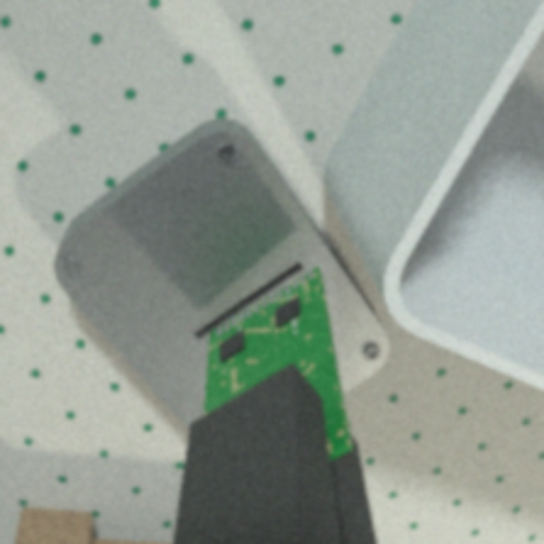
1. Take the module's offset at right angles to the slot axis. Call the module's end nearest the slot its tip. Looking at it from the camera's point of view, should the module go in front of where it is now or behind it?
behind
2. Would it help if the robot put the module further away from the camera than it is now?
Yes
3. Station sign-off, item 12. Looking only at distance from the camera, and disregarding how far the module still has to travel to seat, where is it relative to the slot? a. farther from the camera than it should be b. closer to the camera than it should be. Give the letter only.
b
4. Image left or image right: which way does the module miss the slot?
Image right
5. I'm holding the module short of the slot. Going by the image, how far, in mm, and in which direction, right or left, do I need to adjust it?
3.6 mm, left
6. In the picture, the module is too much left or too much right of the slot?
Too much right
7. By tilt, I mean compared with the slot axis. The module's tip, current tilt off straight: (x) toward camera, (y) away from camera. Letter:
x
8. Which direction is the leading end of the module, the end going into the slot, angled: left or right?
right
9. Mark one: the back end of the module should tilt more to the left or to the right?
right
